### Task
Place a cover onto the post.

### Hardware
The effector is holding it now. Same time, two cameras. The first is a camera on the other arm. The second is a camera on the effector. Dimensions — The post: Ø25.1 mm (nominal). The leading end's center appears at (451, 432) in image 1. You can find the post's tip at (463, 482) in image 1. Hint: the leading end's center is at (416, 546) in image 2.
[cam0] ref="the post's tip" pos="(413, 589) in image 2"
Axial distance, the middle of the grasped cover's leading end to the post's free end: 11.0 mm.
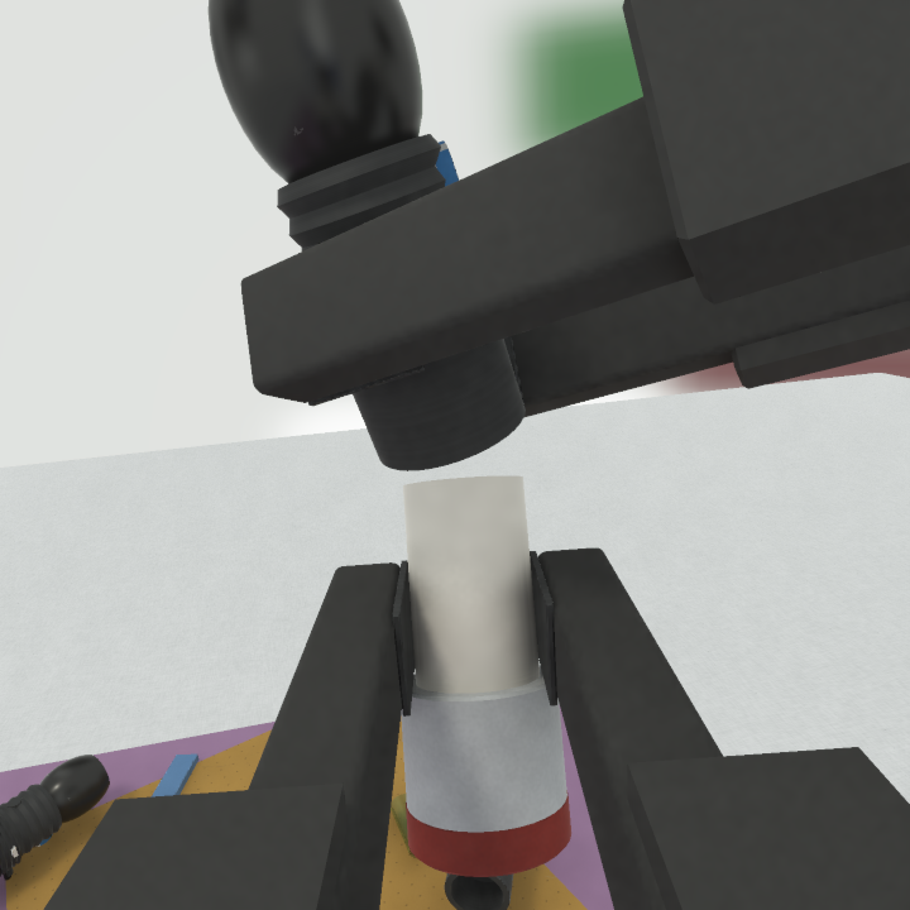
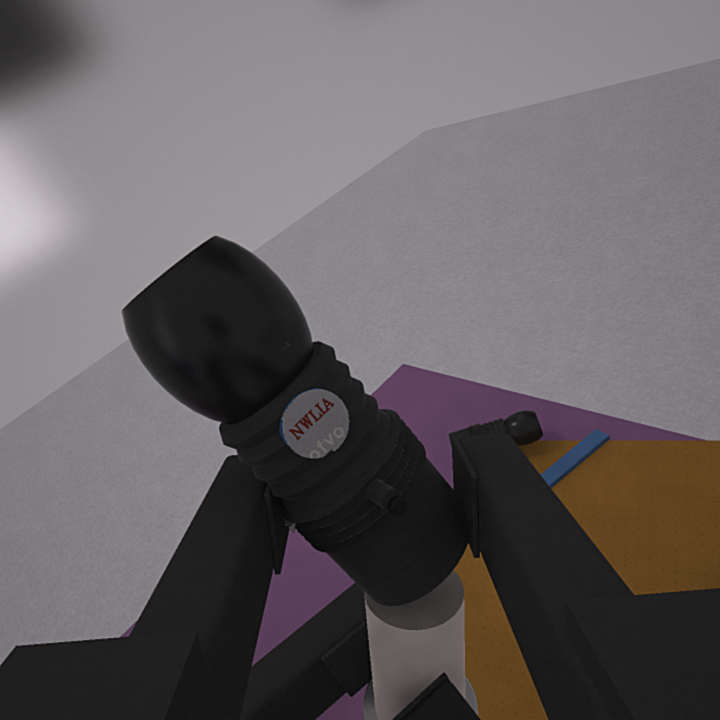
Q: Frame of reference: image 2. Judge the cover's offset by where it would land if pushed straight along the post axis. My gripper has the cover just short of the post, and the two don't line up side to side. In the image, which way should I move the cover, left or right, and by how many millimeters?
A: Left, 1 mm
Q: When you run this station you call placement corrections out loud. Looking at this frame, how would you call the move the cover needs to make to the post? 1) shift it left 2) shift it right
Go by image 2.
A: 1
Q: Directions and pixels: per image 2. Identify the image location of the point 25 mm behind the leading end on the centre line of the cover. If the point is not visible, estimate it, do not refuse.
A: (355, 478)
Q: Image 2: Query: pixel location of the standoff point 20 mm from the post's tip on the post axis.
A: (410, 523)
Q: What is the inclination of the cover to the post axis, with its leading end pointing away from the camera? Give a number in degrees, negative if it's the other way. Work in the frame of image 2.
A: 2.8
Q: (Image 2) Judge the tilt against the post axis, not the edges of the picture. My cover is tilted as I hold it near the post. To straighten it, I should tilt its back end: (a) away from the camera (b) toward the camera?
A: a
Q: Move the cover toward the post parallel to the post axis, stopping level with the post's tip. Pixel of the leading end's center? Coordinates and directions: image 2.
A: (417, 581)
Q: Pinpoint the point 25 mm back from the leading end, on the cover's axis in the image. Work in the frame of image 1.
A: (411, 321)
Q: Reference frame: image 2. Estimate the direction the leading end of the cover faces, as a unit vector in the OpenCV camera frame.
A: [0.61, 0.74, 0.28]
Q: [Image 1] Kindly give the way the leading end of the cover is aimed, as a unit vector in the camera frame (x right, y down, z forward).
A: [0.32, 0.87, 0.39]
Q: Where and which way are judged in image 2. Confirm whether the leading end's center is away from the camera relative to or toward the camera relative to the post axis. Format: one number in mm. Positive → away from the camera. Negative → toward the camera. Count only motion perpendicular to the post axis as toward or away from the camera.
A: 3
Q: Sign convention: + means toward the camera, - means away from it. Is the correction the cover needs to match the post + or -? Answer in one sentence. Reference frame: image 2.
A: The correction is +.
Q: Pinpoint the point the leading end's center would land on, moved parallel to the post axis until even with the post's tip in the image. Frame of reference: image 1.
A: (455, 483)
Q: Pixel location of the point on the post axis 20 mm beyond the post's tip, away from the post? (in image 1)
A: (455, 387)
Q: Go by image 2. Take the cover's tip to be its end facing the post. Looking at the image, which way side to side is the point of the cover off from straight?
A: Right
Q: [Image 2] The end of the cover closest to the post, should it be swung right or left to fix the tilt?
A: It should be swung left.
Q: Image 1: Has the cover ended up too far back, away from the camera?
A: Yes
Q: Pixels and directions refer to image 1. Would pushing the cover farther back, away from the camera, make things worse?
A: Yes
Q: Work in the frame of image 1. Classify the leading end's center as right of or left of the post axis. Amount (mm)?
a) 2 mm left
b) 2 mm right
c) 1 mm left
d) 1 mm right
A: a
